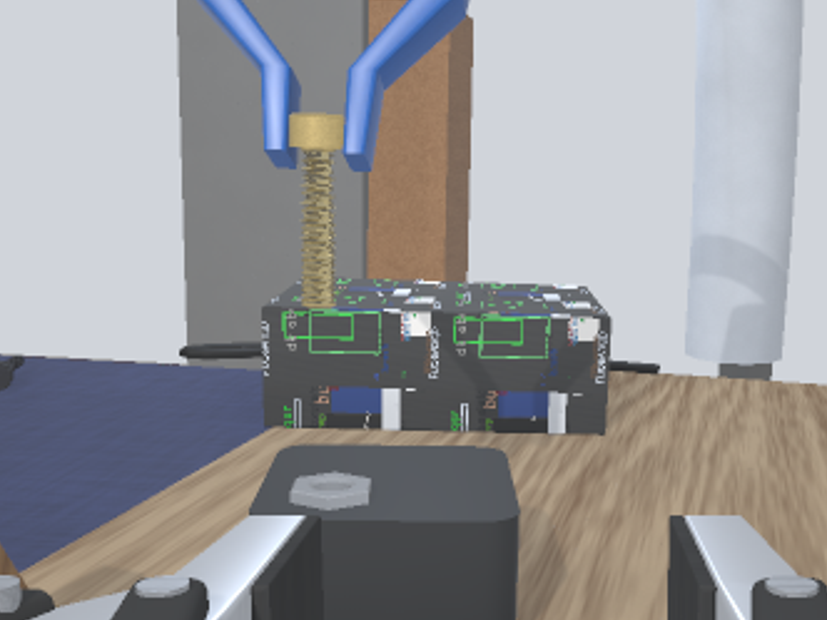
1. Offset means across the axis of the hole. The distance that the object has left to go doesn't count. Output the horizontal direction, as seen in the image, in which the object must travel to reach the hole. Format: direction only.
right
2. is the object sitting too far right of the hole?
no
